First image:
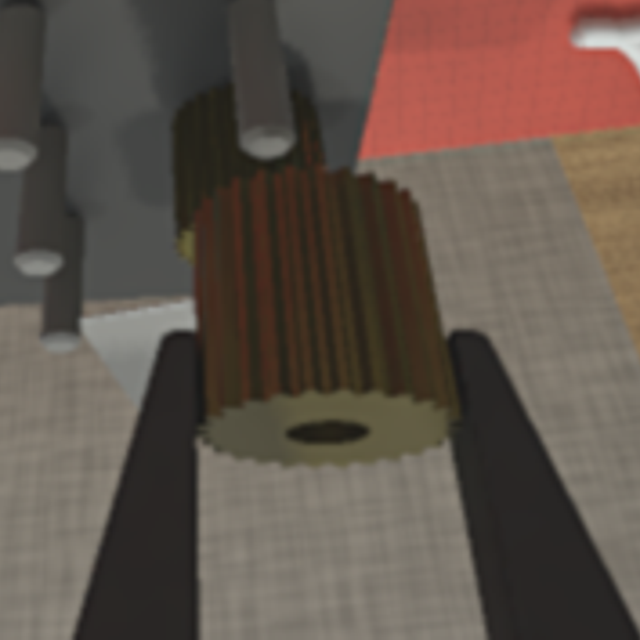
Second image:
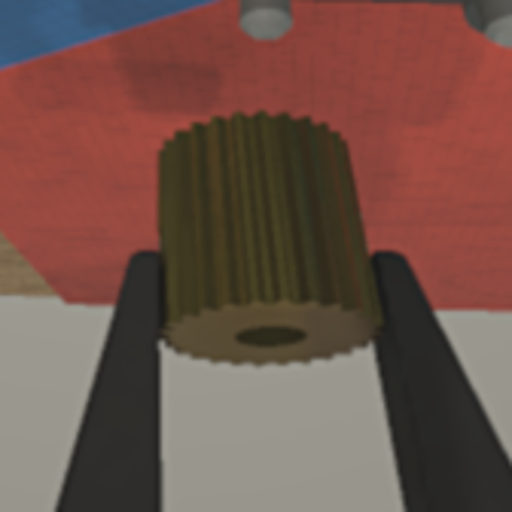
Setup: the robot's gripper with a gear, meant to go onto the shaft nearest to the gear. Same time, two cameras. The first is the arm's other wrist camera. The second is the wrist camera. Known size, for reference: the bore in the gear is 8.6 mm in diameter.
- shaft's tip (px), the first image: [268, 147]
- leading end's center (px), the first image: [305, 219]
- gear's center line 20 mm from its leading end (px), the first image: [326, 421]
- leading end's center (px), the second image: [251, 156]
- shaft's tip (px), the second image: [266, 29]
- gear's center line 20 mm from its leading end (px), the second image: [269, 326]
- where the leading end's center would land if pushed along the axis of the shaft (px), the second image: [246, 63]
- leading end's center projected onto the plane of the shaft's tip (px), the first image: [289, 109]

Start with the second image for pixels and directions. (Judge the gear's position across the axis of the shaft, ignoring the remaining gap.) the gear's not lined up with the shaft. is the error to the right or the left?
to the left

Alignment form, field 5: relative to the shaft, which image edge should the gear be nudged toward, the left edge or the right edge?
Right edge

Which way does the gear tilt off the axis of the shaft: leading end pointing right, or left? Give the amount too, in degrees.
left, 2°

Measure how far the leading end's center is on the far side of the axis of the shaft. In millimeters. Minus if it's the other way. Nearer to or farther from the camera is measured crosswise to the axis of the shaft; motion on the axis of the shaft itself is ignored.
9.2

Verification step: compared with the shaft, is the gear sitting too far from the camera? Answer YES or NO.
YES

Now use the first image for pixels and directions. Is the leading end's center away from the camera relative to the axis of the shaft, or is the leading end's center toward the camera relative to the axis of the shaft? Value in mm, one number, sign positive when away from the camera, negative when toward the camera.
-9.1
